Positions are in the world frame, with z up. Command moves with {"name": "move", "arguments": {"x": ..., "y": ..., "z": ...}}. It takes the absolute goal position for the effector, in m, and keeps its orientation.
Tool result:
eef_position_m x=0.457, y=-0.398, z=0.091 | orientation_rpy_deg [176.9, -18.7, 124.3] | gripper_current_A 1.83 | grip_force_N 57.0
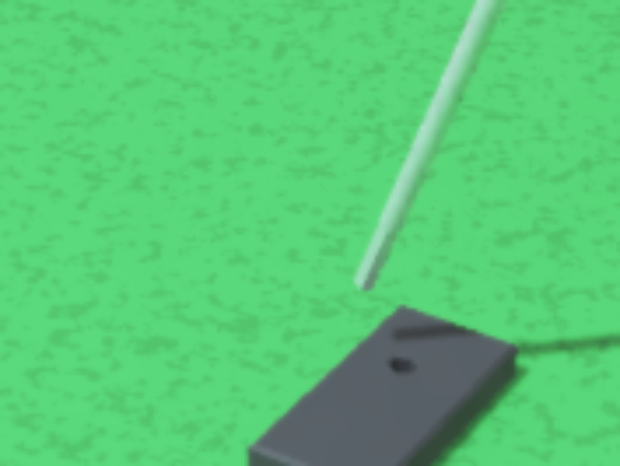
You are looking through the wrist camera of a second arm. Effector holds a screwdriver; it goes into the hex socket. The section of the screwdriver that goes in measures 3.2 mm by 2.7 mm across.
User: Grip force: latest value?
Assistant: 57.0 N

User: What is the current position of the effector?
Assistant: x=0.457, y=-0.398, z=0.091

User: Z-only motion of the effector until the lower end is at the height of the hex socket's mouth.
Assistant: {"name": "move", "arguments": {"x": 0.457, "y": -0.398, "z": 0.081}}
